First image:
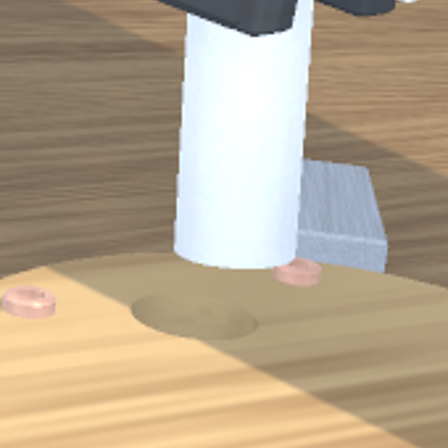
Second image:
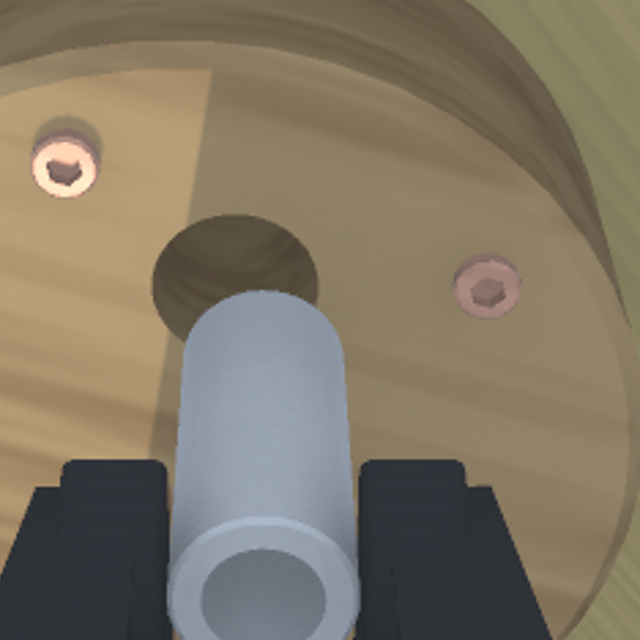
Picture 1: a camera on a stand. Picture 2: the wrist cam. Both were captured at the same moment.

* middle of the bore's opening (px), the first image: (194, 316)
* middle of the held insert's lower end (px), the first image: (234, 251)
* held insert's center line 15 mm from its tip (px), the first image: (244, 99)
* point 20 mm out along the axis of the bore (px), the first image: (221, 118)
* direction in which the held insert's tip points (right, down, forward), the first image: [-0.07, 0.97, 0.24]
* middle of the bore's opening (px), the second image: (235, 287)
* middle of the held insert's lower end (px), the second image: (263, 362)
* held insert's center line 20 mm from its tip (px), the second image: (263, 507)
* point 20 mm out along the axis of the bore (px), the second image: (232, 441)
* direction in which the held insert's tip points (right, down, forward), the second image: [0.01, -0.46, 0.89]
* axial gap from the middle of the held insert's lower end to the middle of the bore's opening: 7 mm
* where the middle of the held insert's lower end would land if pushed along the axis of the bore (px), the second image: (263, 312)
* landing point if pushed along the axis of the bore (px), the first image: (225, 318)
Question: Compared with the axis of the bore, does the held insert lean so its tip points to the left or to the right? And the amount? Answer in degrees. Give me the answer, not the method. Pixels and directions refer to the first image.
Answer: 4° right
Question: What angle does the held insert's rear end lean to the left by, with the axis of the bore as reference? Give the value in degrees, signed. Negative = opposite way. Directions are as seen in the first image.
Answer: 4
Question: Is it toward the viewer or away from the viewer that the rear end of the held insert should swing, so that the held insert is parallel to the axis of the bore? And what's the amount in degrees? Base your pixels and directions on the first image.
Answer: 3° toward
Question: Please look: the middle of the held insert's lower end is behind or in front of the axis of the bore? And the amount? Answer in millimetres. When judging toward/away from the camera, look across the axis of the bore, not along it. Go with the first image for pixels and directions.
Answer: 1 mm behind
